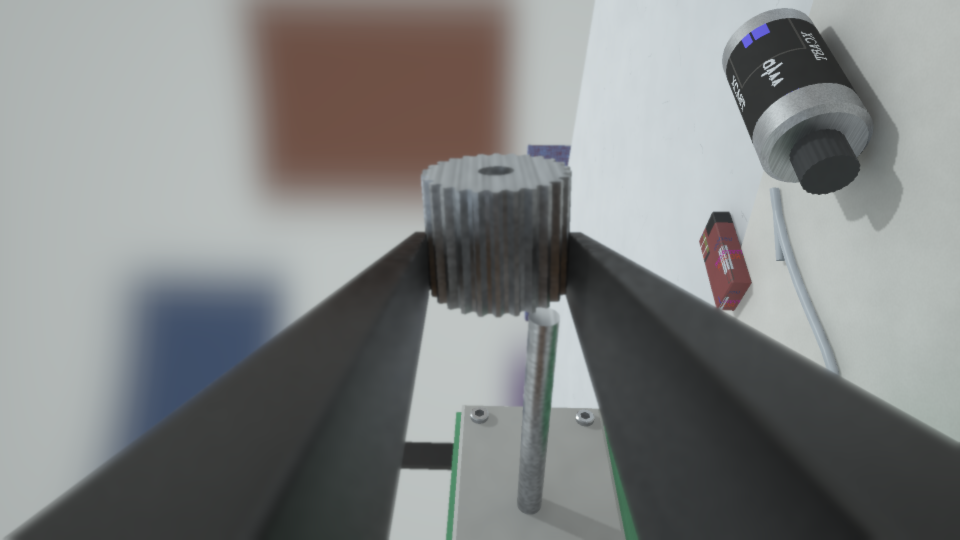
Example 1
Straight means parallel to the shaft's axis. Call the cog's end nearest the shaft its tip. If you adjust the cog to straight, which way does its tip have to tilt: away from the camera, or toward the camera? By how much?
Away from the camera, 9 degrees
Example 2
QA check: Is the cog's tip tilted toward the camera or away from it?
The tip is tilted 9° toward the camera.
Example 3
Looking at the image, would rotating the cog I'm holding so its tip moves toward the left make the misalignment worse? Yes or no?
No
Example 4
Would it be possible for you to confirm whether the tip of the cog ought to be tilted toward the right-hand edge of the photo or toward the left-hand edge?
It ought to be tilted toward the left-hand edge.
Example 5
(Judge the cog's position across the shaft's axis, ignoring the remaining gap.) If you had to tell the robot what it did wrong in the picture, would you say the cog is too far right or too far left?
I'd say it's too far left.
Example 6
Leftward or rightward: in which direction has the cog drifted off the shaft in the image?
Leftward
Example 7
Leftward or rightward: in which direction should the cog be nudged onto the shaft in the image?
Rightward
